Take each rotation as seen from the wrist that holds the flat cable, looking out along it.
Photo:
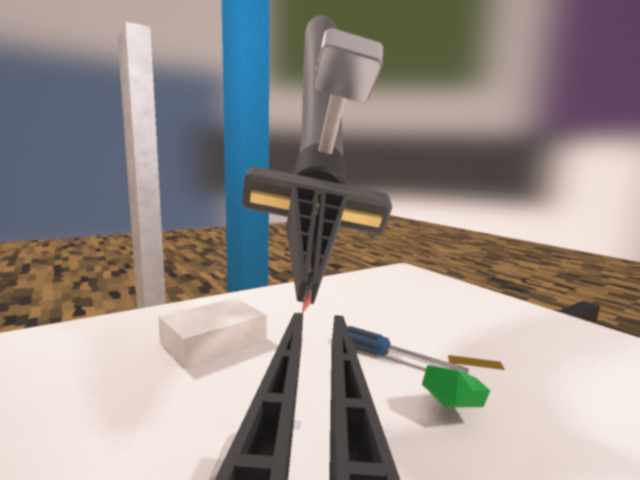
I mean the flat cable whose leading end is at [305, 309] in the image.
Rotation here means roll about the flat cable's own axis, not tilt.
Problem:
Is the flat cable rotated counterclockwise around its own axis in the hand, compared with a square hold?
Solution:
yes
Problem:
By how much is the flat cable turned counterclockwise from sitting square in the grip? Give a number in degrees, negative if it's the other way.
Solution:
20
